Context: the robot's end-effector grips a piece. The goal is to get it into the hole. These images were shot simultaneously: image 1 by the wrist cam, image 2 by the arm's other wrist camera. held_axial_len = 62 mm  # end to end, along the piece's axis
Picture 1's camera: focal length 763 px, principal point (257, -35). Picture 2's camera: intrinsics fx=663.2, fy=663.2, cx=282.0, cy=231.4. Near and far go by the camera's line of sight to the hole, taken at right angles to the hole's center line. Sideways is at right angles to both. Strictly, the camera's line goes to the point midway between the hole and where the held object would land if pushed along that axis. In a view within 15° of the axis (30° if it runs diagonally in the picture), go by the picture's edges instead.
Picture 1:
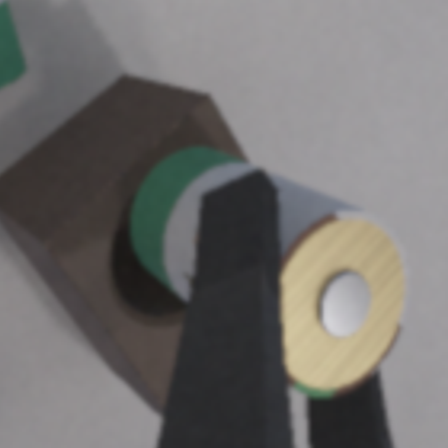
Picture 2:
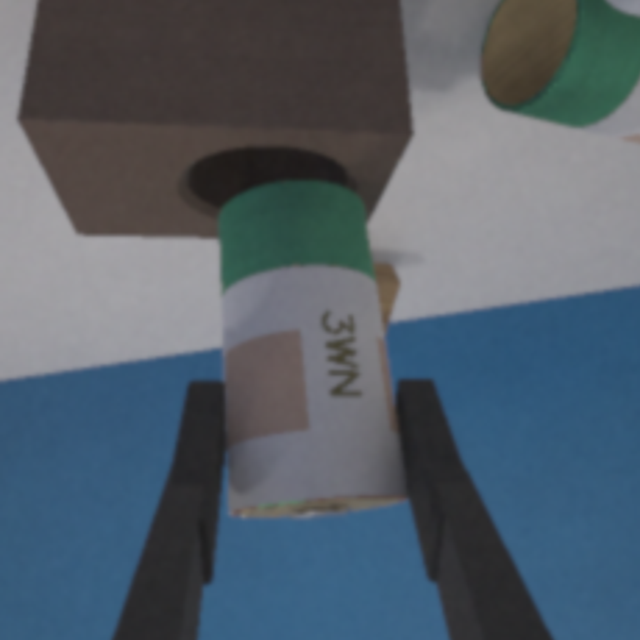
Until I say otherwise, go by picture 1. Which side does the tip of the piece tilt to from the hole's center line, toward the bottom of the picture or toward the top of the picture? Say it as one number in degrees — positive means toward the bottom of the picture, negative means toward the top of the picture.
-2

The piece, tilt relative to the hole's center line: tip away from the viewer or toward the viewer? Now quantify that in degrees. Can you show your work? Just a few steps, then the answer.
If it were straight, the piece would be seen about 36° from end-on
It's seen about 31° from end-on
Its tail end leans 36 - 31 = 5° toward the viewer, so its tip points away from the viewer
Answer: away, 5°
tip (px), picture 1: (192, 213)
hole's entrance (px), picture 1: (177, 246)
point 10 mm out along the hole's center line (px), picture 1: (199, 259)
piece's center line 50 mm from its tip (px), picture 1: (307, 281)
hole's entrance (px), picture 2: (267, 191)
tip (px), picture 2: (291, 217)
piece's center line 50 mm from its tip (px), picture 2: (313, 446)
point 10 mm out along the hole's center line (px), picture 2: (267, 233)
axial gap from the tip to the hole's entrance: 3.1 mm
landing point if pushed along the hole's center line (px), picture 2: (291, 204)
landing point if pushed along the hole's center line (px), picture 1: (186, 210)
